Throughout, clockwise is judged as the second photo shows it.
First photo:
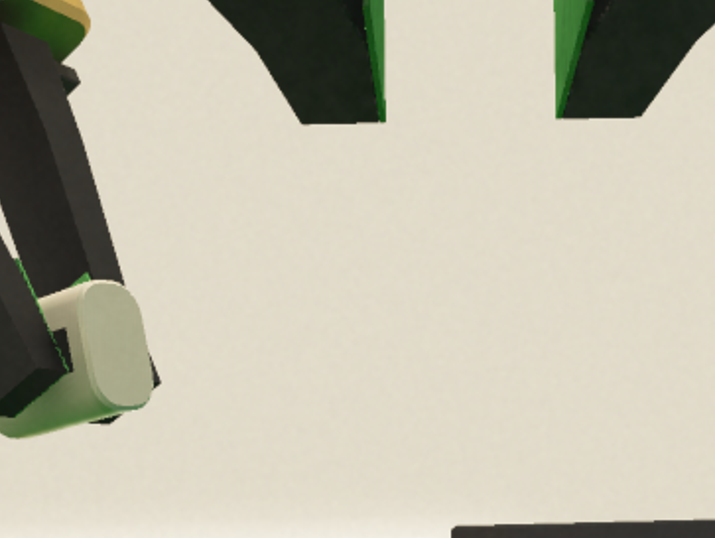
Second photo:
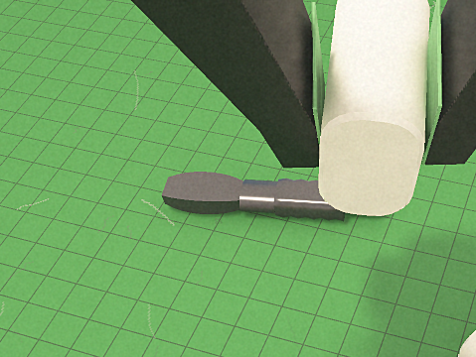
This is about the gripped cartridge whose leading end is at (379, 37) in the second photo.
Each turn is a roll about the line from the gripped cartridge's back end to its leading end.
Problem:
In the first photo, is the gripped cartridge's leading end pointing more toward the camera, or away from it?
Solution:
toward
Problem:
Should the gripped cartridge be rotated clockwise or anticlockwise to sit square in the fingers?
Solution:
anticlockwise
